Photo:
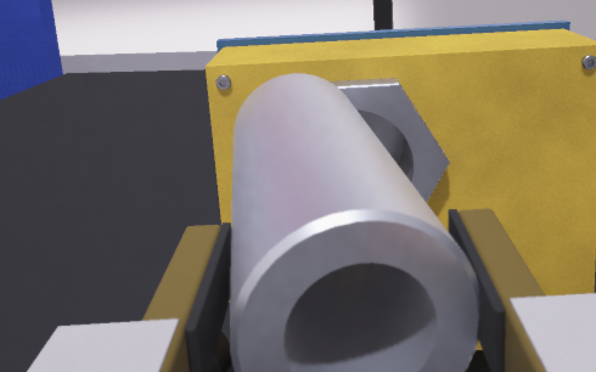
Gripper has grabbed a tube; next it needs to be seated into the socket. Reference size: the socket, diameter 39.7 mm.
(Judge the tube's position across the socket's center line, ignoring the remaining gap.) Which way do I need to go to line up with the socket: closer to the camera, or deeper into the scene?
Deeper into the scene.

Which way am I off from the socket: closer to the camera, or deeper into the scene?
Closer to the camera.

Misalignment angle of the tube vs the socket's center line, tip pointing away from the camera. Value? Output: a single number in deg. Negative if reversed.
1

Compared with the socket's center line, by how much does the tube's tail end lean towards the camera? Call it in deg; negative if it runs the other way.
1

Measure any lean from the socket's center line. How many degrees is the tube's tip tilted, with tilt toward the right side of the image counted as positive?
-8°

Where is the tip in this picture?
x=296, y=134

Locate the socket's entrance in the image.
x=352, y=168

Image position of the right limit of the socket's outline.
x=413, y=168

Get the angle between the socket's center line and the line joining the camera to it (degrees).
22°

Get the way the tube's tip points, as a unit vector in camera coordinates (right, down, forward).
[-0.17, -0.20, 0.96]

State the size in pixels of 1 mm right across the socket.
3.1

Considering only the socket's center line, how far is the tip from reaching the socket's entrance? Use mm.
4 mm

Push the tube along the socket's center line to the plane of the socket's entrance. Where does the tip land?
x=297, y=130

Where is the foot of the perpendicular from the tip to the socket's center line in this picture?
x=353, y=173

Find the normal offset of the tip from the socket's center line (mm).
22 mm
